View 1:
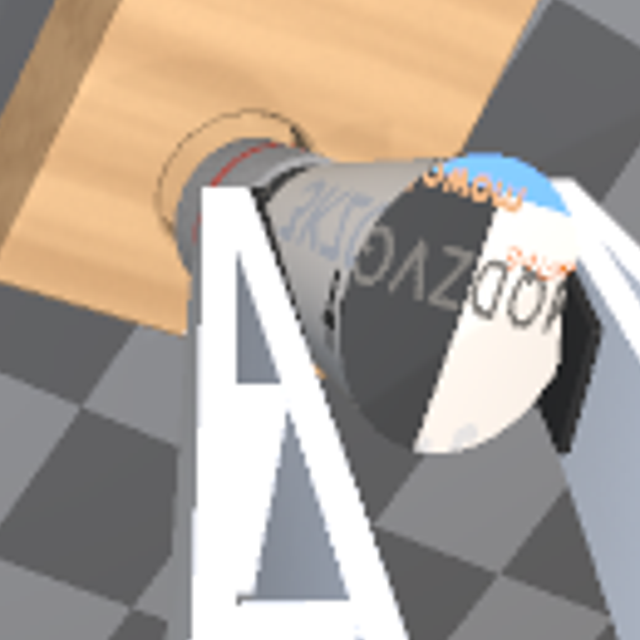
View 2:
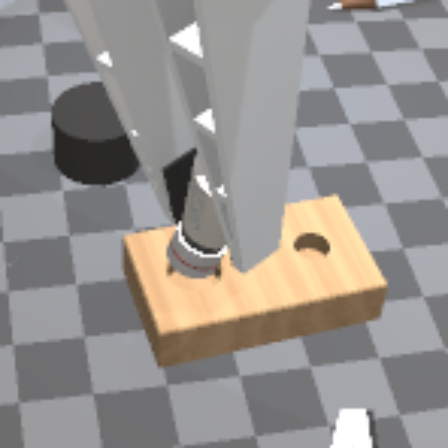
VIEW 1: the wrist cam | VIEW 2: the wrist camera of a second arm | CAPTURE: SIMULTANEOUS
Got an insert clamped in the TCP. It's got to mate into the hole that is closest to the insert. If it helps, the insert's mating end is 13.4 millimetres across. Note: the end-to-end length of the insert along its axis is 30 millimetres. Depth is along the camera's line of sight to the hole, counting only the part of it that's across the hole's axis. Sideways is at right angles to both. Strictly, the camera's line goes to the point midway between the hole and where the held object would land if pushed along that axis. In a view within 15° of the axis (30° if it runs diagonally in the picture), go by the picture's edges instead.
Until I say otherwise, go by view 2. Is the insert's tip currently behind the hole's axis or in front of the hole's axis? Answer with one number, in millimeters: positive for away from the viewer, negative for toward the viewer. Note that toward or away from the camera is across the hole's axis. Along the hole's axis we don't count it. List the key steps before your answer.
View 2: tip at (190, 259), hole at (193, 269)
View 1: tip at (242, 216), hole at (240, 191)
Let g be the gap along the axis, d the offset away from view 2's camera, and s the offset to the right in view 2
s ≈ -1.0 mm
In view 2 it looks 2.6 mm out along the axis: 0.68 g + 0.73 d = 2.6
In view 1 it looks 1.8 mm out along the axis: 0.54 g - 0.82 d - 0.18 s = 1.8
Solving: g = 3.5 mm, d = 0.3 mm
=> 0.3
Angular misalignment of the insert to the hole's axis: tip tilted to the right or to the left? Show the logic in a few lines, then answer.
Tip at (190, 259)
10 mm back along its center line: (204, 233)
If it were straight, that would be at (192, 231)
The difference has a component of 12.9 px to the right
At about 4.1 px/mm, that's 12.9 / 4.1 = 3.1 mm
Its back end leans asin(3.1 / 10) = 18° that way, so its tip points to the left
=> left
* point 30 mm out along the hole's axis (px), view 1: (369, 379)
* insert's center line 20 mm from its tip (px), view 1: (383, 273)
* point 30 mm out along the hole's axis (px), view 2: (198, 182)
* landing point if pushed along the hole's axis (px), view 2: (190, 268)
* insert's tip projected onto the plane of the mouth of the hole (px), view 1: (229, 197)
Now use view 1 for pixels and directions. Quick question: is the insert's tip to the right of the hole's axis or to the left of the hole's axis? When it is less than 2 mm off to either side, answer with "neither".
neither
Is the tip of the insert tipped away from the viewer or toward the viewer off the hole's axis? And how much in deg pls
4° away
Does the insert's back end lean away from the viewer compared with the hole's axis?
no
